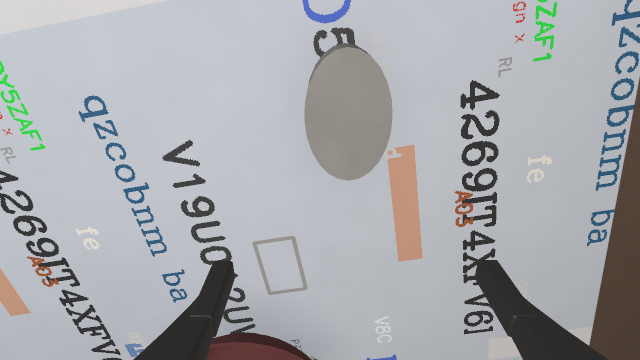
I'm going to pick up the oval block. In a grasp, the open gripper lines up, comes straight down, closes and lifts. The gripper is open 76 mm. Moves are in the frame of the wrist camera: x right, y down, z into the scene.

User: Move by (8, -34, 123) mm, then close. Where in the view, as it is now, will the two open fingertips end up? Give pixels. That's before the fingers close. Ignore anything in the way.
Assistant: (290, 171) and (406, 170)

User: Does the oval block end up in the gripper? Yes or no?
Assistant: No

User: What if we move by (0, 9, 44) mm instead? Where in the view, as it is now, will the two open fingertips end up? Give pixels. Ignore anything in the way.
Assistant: (258, 266) and (432, 265)

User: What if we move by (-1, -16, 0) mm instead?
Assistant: (229, 217) and (470, 216)

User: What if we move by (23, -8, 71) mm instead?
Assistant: (312, 219) and (460, 218)

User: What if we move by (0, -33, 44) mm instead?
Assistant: (258, 169) and (432, 168)

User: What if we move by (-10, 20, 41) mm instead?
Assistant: (233, 293) and (411, 293)

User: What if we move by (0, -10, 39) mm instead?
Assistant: (256, 224) and (435, 223)

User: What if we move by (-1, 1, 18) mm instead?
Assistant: (243, 259) and (451, 258)
